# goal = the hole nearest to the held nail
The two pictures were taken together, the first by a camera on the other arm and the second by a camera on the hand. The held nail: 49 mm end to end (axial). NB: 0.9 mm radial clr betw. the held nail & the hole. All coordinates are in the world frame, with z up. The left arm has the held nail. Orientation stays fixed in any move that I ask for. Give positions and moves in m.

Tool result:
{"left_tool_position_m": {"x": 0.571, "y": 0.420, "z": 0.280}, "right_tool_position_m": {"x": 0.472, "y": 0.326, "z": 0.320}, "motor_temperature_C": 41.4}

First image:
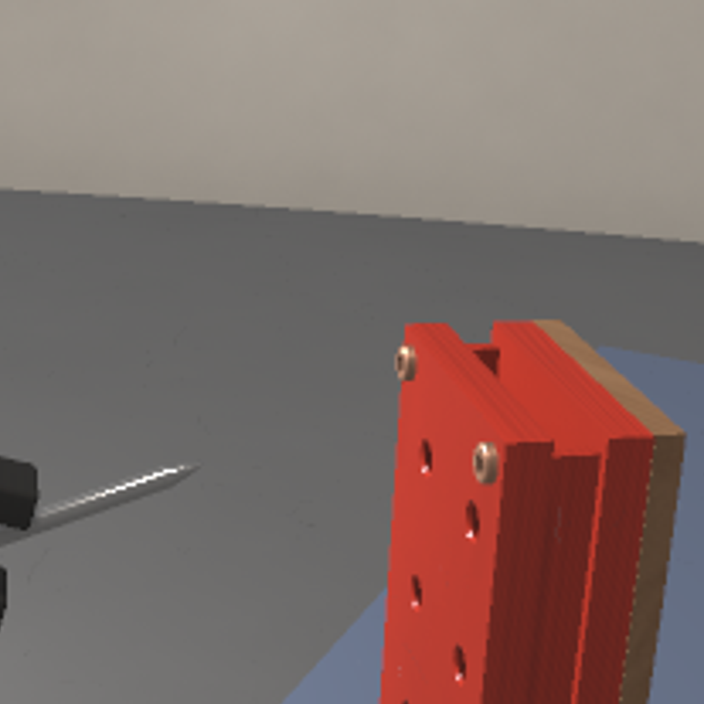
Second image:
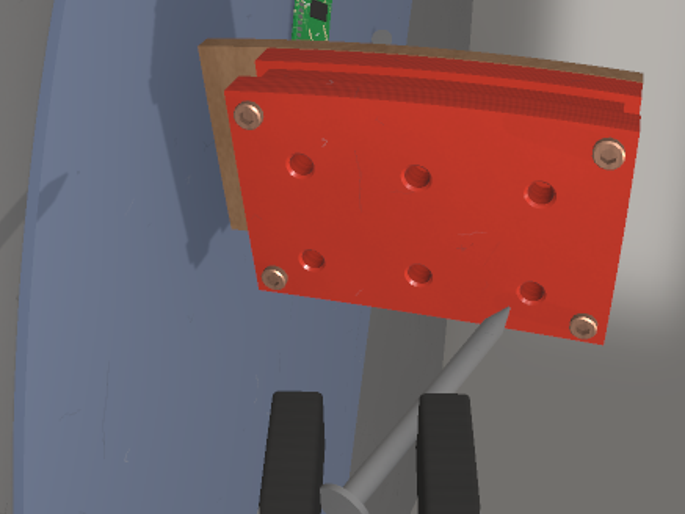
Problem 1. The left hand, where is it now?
{"x": 0.571, "y": 0.420, "z": 0.280}
